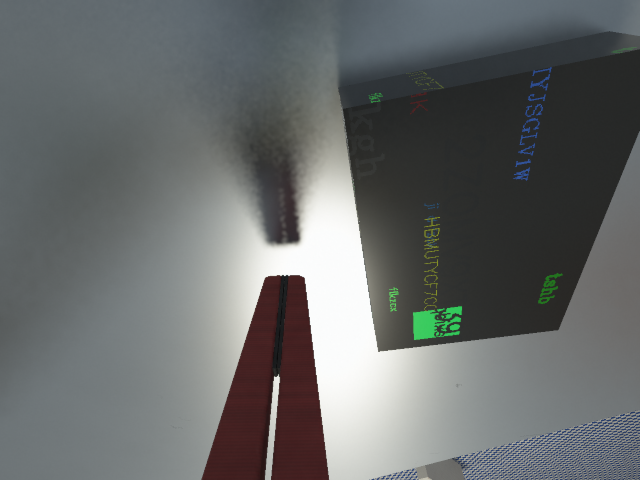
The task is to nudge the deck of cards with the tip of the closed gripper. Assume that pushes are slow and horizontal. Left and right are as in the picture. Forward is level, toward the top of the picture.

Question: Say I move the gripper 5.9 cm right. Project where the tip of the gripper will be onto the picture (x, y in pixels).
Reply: (473, 277)

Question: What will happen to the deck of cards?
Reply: It slides, and turns counterclockwise by about 40° (seen from above).

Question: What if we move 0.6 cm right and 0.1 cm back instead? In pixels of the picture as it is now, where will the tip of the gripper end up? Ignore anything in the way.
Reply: (305, 280)

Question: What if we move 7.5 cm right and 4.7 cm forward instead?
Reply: (600, 130)

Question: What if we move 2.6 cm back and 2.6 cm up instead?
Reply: (285, 403)

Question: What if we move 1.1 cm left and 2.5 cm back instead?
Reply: (259, 328)
